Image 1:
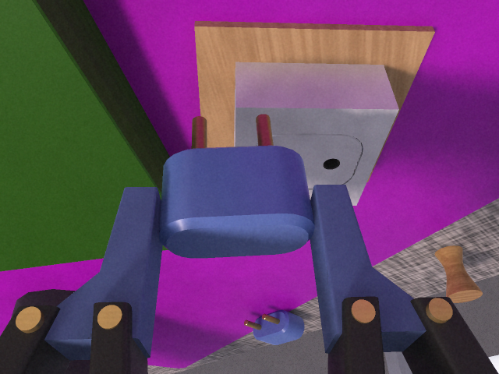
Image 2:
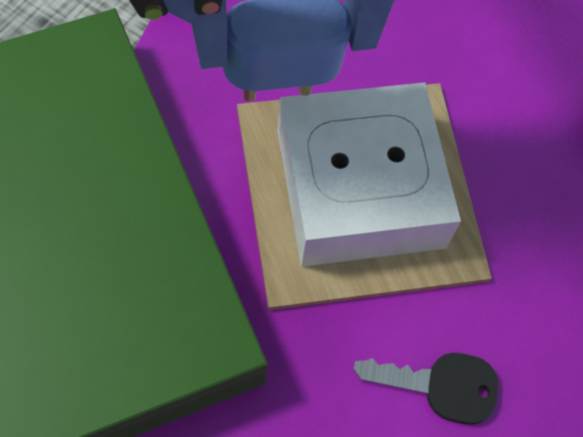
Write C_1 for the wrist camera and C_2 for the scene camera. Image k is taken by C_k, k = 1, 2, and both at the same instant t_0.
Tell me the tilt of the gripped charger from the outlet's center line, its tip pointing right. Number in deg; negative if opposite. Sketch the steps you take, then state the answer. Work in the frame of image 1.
Tip at [231, 119]
30 mm back along its center line: [235, 203]
If it were straight, that would be at [231, 201]
The difference has a component of 3.8 px right
At about 3.85 px/mm, that's 3.8 / 3.85 = 1.0 mm
Its rear end leans asin(1.0 / 30) = 2° that way, so its tip points left
=> -2
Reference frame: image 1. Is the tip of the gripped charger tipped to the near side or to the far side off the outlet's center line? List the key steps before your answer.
If it were straight, the gripped charger would be seen about 44° from end-on
It's seen about 46° from end-on
Its rear end leans 46 - 44 = 2° to the far side, so its tip points to the near side
=> near side
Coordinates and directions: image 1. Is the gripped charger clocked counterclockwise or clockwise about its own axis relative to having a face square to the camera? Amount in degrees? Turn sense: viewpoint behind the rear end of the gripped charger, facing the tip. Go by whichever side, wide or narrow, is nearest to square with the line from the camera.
clockwise, 1 degree
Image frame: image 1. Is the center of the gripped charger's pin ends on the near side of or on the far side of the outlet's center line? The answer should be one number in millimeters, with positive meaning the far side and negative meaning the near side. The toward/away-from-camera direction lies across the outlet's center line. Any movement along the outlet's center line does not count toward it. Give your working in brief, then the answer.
Image 1: tip at [231, 119], outlet at [305, 164]
Image 2: tip at [277, 93], outlet at [368, 157]
Let g be the gap along the axis, d the offset away from image 1's camera, and s the offset to the right in image 1
s ≈ -22.9 mm
In image 1 it looks -16.6 mm out along the axis: 0.78 g + 0.63 d + 0.06 s = -16.6
In image 2 it looks 12.6 mm out along the axis: 0.5 g - 0.73 d + 0.47 s = 12.6
Solving: g = 4.1 mm, d = -29.2 mm
=> -29.2
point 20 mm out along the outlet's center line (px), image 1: [311, 210]
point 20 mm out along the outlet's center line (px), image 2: [376, 126]
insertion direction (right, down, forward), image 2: [-0.06, 0.43, 0.90]
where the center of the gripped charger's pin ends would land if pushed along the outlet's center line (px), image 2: [276, 100]
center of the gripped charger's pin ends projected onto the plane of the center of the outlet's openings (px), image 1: [231, 109]
